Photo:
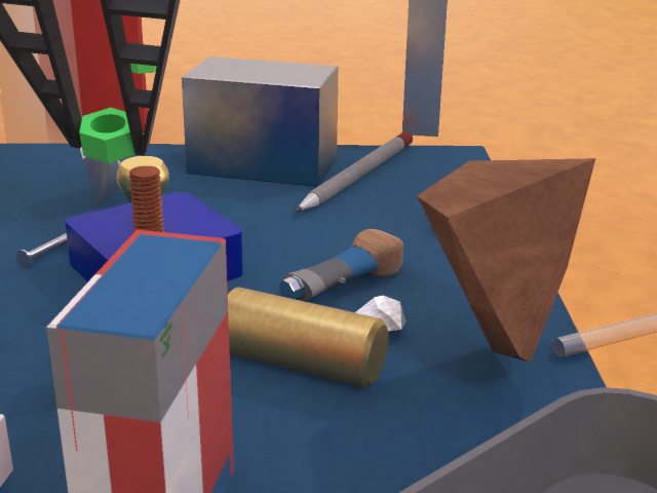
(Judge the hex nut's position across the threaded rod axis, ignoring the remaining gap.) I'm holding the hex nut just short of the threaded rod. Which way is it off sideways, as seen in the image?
Left.

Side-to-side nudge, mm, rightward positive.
11.5 mm

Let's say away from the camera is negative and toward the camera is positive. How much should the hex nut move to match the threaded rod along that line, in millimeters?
-4.3 mm

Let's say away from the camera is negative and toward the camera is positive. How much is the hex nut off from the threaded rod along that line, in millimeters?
+4.3 mm

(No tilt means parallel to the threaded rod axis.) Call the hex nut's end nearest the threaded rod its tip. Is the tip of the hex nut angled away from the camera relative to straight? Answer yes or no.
yes

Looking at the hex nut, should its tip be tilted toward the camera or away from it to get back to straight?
toward

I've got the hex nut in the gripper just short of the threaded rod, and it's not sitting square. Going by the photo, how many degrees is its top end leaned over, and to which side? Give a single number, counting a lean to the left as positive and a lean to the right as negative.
2°

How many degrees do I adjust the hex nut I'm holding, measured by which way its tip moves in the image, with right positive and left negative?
-2°
